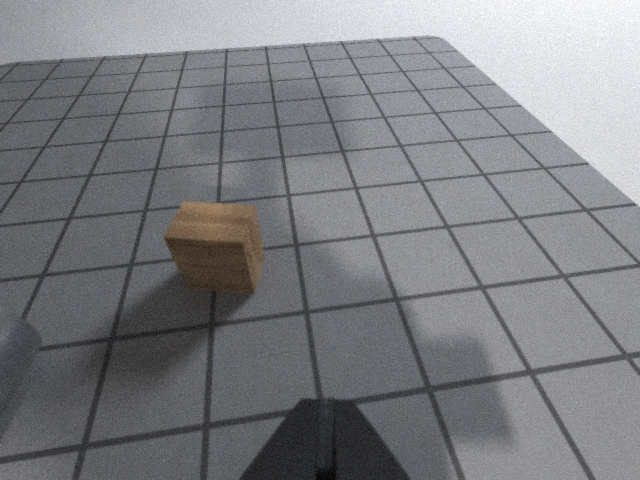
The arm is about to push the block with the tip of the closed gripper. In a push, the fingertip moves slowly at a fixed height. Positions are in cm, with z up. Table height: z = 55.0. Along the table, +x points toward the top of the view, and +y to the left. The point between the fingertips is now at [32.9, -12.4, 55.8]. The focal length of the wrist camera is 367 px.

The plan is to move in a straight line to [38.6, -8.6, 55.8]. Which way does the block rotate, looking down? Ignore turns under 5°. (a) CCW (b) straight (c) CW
a

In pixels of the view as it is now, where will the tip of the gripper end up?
[232, 269]

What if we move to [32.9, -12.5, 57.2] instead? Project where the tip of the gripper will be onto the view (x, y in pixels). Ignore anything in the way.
[328, 399]

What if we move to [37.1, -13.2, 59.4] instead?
[352, 233]

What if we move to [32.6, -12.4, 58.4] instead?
[326, 390]
